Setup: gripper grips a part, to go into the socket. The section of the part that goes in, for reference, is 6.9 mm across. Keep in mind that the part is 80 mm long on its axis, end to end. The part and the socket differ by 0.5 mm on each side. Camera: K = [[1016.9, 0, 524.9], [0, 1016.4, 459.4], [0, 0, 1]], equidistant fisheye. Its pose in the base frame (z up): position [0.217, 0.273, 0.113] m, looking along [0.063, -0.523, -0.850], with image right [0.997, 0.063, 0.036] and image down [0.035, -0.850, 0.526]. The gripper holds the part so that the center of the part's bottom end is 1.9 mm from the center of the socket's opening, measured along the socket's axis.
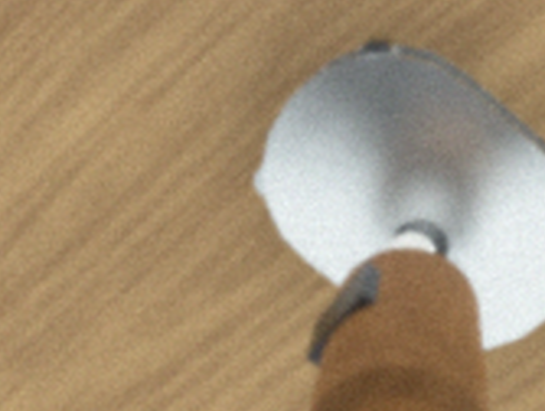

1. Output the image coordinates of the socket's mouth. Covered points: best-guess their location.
(420, 246)
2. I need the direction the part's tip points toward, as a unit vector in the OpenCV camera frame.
[-0.08, -0.52, 0.85]
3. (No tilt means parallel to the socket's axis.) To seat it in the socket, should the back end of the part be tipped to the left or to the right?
left
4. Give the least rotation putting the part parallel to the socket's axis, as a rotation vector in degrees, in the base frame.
[0, -2, 0]
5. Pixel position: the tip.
(411, 254)
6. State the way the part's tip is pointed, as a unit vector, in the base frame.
[-0.04, 0.00, -1.00]
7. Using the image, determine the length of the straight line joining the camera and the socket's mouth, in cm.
15.2 cm
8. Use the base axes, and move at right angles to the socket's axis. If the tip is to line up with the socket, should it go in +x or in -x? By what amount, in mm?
1.2 mm +x
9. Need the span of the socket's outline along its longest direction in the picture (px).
53
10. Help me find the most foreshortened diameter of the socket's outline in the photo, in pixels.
49
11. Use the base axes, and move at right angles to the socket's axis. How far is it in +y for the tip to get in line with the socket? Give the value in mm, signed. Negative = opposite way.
+0.5
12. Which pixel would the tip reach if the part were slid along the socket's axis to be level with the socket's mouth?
(411, 249)
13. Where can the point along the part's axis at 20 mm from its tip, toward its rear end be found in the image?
(407, 307)
